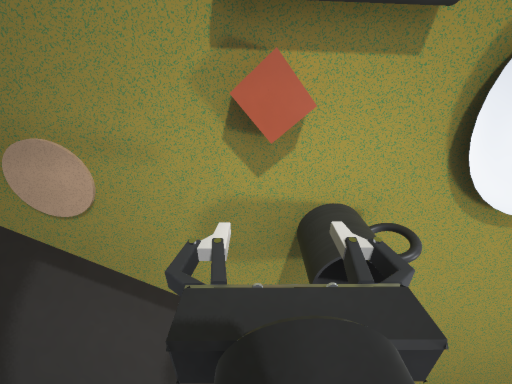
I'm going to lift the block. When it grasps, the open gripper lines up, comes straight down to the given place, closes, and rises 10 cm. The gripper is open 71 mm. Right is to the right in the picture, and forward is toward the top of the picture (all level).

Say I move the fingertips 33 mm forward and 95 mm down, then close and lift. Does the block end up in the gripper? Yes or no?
No

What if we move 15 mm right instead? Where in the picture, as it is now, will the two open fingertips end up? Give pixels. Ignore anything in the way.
[251, 228] and [350, 227]

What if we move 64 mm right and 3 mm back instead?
[320, 230] and [418, 230]

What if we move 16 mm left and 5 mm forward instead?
[207, 221] and [308, 221]

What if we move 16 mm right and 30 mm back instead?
[253, 259] and [345, 259]
